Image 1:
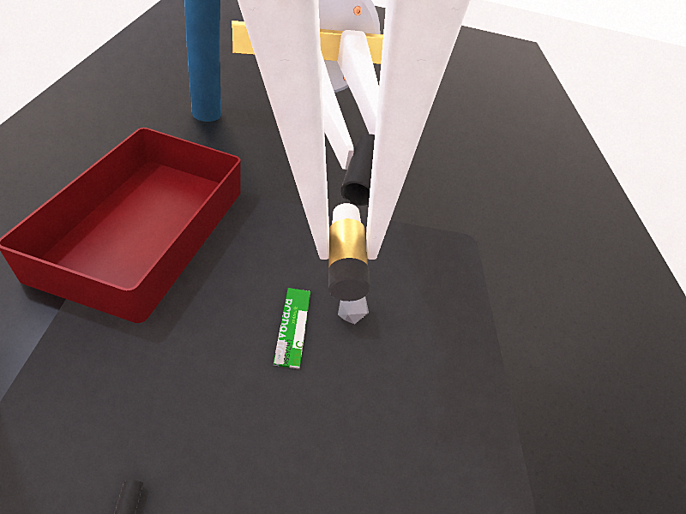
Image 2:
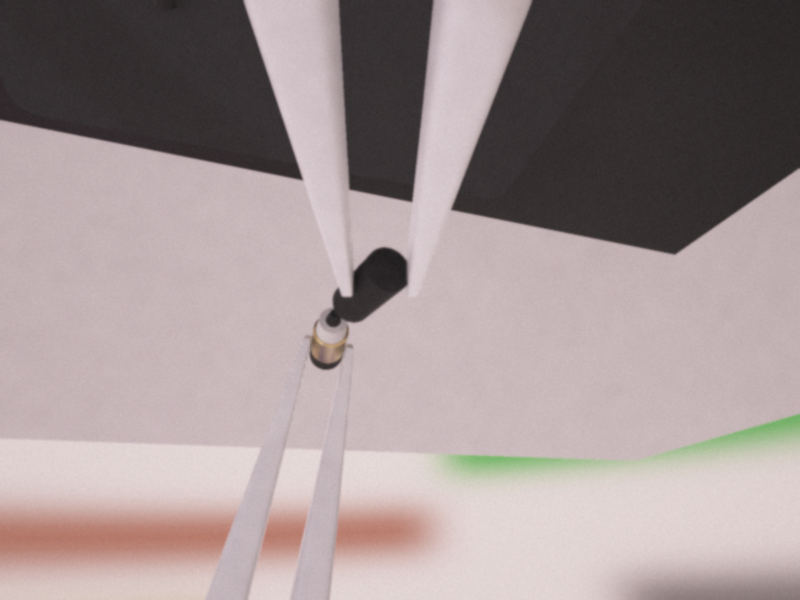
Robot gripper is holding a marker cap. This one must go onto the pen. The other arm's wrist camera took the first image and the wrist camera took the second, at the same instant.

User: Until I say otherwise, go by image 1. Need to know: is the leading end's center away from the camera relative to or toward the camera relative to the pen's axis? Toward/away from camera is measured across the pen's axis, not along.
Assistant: Away
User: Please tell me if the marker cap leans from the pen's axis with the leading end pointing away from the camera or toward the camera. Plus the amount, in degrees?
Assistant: 2° away
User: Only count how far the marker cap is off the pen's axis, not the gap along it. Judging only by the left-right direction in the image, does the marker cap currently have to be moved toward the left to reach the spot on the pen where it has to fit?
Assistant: Yes
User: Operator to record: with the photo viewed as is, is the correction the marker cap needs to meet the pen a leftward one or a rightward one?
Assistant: Leftward
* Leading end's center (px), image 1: [357, 194]
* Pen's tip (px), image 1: [345, 202]
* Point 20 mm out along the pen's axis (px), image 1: [344, 168]
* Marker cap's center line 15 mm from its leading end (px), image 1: [364, 169]
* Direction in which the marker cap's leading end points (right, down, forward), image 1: [-0.23, 0.78, -0.58]
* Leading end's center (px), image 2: [351, 303]
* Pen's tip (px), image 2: [334, 313]
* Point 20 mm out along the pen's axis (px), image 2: [340, 286]
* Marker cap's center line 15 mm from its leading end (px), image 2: [368, 287]
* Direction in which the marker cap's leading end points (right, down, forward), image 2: [-0.43, 0.34, 0.84]
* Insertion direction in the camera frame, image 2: [-0.20, 0.45, 0.87]
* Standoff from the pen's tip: 6.4 mm
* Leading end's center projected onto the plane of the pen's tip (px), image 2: [349, 311]
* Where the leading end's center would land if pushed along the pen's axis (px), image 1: [357, 205]
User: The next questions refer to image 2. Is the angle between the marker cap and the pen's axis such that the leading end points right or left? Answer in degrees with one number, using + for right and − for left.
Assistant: -15
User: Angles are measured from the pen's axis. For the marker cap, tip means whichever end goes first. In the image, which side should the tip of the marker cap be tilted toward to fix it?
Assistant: Right
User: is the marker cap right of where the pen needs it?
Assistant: yes
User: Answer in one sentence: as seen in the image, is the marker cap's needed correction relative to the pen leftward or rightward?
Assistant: Its needed correction is leftward.
